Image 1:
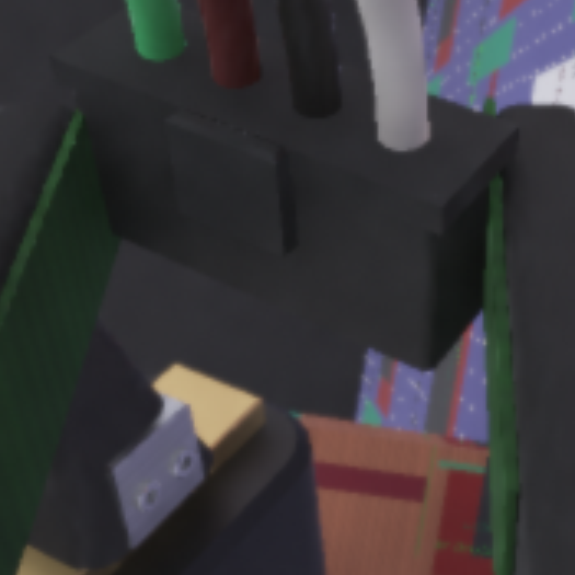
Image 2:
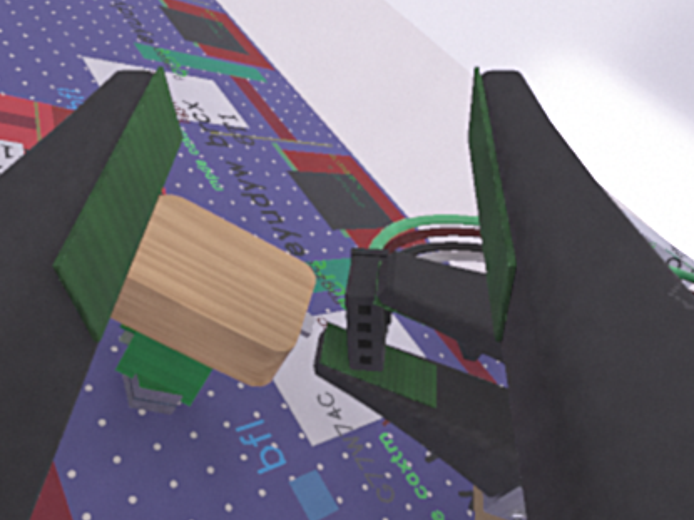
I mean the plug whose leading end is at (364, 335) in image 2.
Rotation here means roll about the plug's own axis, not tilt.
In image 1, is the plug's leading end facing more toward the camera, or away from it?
away

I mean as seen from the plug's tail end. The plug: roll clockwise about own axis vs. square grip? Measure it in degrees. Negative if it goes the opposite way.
30.5

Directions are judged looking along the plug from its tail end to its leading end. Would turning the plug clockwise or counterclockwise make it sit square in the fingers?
counterclockwise

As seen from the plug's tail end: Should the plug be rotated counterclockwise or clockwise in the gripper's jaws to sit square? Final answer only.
counterclockwise
